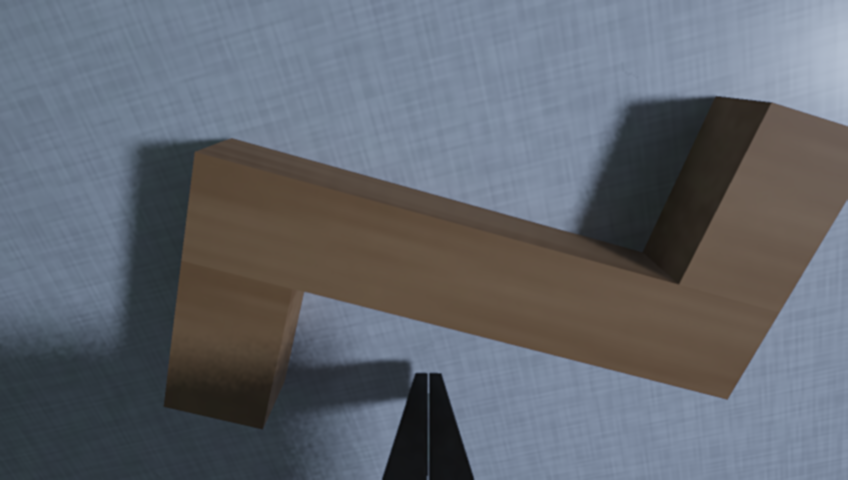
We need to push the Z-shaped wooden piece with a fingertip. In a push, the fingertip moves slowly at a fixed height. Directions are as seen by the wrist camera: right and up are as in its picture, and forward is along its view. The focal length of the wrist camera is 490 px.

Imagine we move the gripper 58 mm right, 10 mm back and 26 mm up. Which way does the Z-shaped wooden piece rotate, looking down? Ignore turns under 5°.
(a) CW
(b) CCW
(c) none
b
